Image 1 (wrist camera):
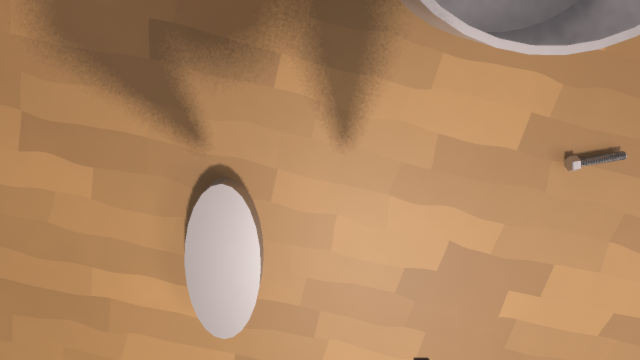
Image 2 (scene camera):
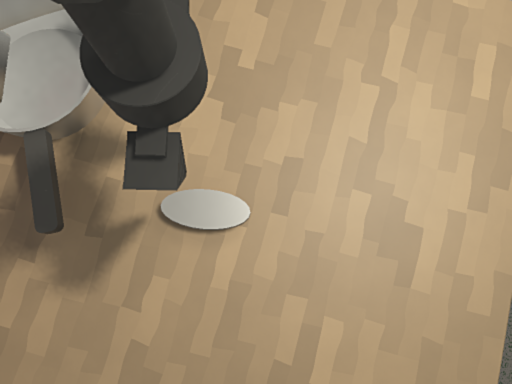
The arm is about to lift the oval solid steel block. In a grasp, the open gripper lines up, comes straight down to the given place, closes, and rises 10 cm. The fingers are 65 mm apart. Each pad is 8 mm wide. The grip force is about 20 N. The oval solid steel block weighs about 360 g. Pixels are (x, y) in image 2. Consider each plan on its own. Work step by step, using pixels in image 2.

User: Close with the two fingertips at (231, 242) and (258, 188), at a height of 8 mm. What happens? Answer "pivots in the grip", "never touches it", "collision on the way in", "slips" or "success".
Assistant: Way in: clear.
The fingers overlap it by 6 mm from their tips.
They meet a corner or a slope.
That's too steep for friction to hold.
Answer: slips

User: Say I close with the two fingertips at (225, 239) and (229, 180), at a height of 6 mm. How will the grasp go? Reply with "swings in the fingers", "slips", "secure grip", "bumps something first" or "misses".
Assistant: Way in: clear.
The fingers overlap it by 8 mm from their tips.
Width at the pads: 38 mm
Once gripped, the pads press on it about 10° from head-on.
Weight: about 360 g
Center of mass: (206, 209), 23 mm horizontally from the middle of where it's gripped
The pads can hold that.
Answer: secure grip

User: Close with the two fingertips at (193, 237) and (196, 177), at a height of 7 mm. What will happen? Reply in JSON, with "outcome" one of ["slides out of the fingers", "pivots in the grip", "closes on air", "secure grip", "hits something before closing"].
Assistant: Way in: clear.
The fingers overlap it by 8 mm from their tips.
Width at the pads: 41 mm
Once gripped, the pads press on it head-on.
Weight: about 360 g
Center of mass: (206, 209), 12 mm horizontally from the middle of where it's gripped
The pads can hold that.
Answer: {"outcome": "secure grip"}
